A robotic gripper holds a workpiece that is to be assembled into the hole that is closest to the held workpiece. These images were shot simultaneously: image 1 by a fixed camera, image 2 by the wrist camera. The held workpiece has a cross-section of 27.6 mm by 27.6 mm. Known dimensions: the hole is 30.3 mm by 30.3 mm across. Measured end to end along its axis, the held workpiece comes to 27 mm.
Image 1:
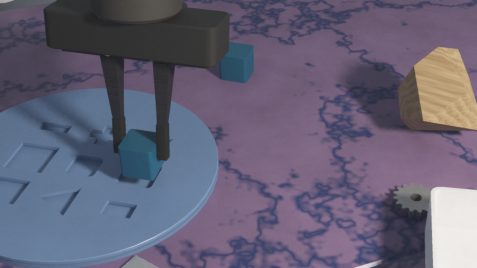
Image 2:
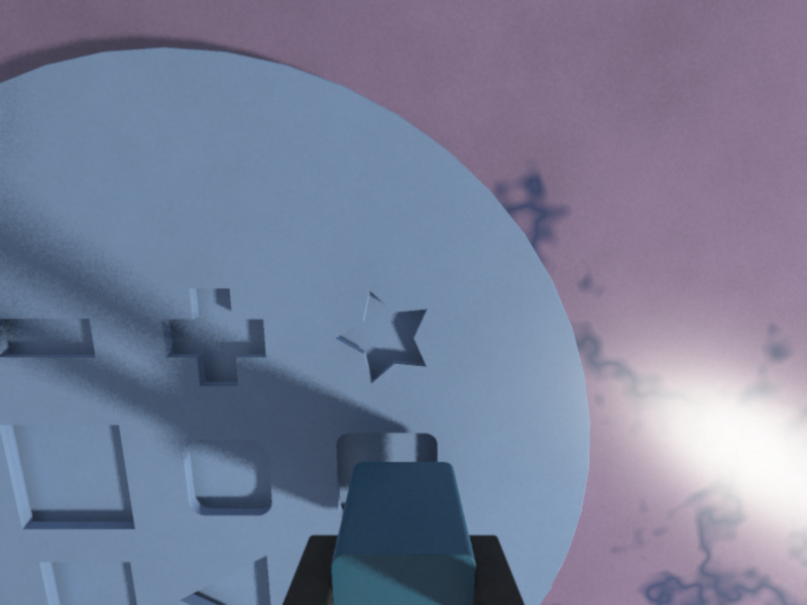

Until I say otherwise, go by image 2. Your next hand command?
Move the workpiece 5 mm left and 2 mm towards the camera. Then guide it straight in.

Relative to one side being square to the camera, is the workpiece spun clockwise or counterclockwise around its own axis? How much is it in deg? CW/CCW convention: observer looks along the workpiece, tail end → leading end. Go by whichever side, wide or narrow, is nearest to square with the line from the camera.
0°
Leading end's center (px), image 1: (143, 168)
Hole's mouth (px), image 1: (139, 174)
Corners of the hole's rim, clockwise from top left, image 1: (128, 160), (163, 165), (150, 188), (114, 183)
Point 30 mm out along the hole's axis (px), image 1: (135, 144)
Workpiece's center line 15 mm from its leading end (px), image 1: (141, 153)
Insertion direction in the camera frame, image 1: [0.02, 0.81, 0.59]
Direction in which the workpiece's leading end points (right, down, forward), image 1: [0.02, 0.81, 0.59]
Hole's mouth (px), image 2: (387, 478)
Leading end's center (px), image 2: (403, 506)
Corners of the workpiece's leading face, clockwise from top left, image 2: (352, 461), (454, 461), (451, 549), (355, 549)
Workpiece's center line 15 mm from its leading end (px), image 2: (403, 556)
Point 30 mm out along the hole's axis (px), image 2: (380, 576)
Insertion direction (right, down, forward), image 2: [0.00, -0.17, 0.99]
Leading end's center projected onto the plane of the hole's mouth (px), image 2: (403, 484)
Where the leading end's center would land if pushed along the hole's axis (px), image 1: (144, 176)

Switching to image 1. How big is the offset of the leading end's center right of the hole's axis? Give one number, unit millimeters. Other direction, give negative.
+4

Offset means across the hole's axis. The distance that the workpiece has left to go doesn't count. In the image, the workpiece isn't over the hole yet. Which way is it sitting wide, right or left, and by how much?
Right, 4 mm

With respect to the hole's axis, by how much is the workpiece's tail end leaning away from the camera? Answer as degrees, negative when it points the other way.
0
